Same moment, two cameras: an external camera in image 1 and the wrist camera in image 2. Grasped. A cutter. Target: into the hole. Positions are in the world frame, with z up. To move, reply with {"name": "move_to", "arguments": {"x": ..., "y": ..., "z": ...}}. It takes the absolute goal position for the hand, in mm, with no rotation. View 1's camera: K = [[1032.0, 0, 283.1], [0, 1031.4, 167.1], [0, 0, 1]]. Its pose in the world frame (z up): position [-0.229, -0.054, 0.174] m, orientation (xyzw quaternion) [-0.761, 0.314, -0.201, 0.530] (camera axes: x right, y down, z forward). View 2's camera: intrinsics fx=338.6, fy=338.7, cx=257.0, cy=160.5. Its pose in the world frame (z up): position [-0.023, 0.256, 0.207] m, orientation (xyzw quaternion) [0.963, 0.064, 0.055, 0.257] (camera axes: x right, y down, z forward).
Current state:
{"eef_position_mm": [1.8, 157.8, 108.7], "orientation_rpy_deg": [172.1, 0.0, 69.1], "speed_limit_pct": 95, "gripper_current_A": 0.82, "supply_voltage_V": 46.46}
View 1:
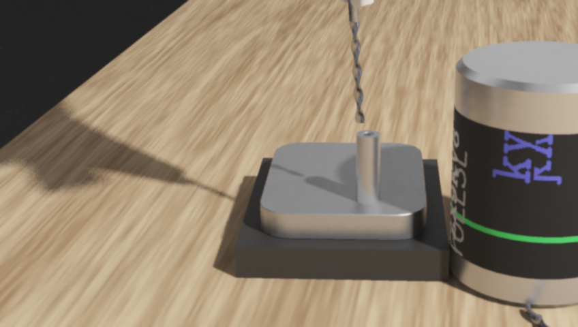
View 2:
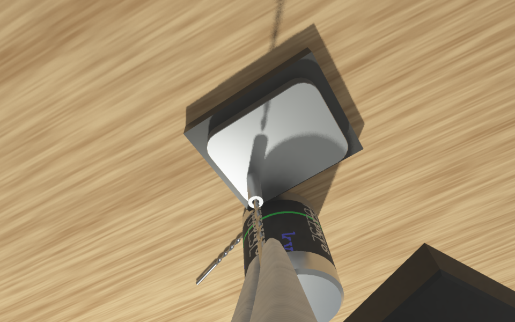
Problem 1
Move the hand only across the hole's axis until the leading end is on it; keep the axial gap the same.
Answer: {"name": "move_to", "arguments": {"x": 2.3, "y": 154.7, "z": 108.7}}
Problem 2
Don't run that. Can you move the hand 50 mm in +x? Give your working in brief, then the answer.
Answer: Now at [1.8, 157.8, 108.7]
Move by [50.0, 0.0, 0.0]
x: 1.8 + 50.0 = 51.8
y: 157.8 + 0.0 = 157.8
z: 108.7 + 0.0 = 108.7
So: {"name": "move_to", "arguments": {"x": 51.8, "y": 157.8, "z": 108.7}}
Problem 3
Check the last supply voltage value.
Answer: 46.46 V
